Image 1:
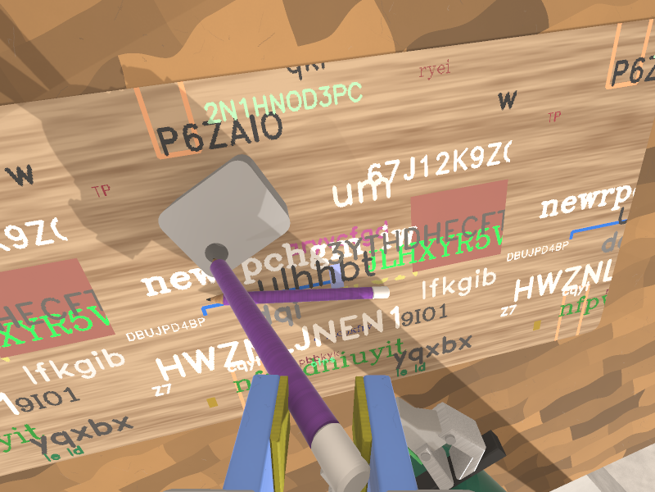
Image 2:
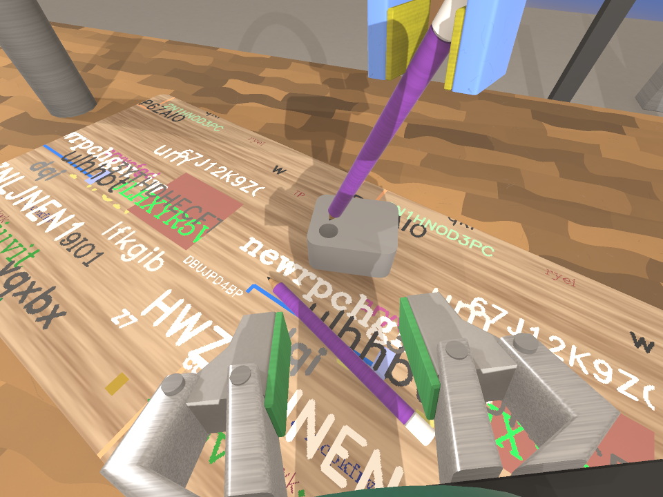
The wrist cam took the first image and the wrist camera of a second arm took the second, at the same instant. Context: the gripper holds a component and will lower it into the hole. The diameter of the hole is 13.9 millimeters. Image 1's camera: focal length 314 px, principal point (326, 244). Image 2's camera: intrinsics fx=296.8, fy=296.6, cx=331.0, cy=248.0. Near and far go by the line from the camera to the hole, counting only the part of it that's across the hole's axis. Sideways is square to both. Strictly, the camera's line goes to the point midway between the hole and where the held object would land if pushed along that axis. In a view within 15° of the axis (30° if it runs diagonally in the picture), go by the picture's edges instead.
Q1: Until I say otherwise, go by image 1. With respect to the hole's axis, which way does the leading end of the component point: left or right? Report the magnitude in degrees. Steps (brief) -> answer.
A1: Leading end at (213, 258)
50 mm back along its center line: (239, 299)
If it were straight, that would be at (195, 306)
The difference has a component of 38.1 px right
At about 2.3 px/mm, that's 38.1 / 2.3 = 16.6 mm
Its rear end leans asin(16.6 / 50) = 19° that way, so its leading end points left
=> Left, 19°
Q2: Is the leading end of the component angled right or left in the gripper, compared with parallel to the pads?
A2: Left
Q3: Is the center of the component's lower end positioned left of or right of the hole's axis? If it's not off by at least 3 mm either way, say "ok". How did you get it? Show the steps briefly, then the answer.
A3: Leading end at (213, 258), hole at (216, 253)
Gap along the axis ≈ 10.4 mm
Pushed straight in, it lands at (216, 251)
Its miss has a component of 0.8 px left
Scale that way ≈ 1.7 px/mm
Offset = 0.8 / 1.7 = 0.5 mm
=> ok
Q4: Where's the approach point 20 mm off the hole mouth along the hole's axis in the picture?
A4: (211, 267)
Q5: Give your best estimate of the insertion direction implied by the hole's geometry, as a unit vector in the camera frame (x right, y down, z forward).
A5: [-0.17, -0.38, 0.91]
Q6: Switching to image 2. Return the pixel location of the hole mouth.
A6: (328, 230)
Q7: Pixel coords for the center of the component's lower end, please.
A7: (329, 219)
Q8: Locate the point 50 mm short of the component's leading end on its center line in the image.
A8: (355, 177)
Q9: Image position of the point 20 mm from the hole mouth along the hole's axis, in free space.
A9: (328, 210)
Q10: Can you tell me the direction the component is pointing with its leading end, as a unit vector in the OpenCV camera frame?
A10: [-0.29, 0.37, 0.88]
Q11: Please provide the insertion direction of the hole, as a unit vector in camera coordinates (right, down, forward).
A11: [-0.02, 0.61, 0.79]
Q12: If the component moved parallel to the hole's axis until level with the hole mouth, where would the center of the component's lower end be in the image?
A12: (329, 229)
